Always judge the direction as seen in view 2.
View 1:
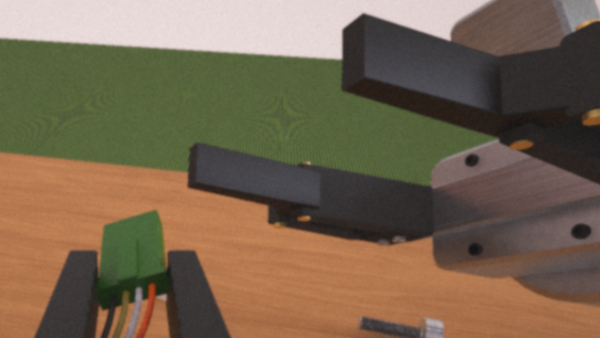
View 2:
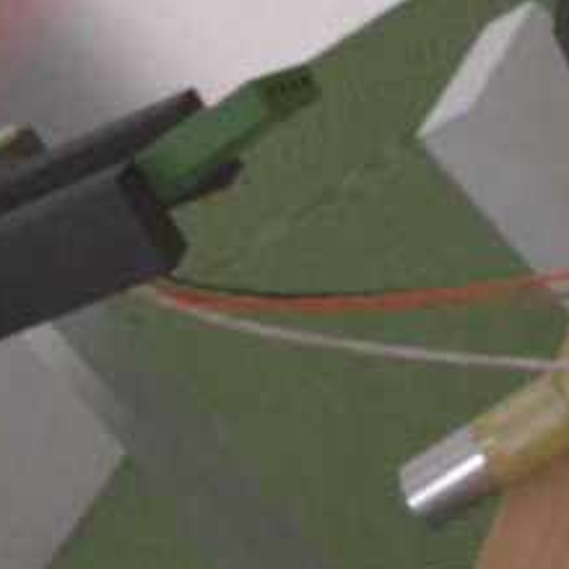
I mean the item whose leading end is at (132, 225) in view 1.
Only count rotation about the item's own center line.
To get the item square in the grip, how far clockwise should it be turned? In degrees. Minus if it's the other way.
-18.8
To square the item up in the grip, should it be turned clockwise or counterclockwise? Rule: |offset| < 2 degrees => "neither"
Counterclockwise
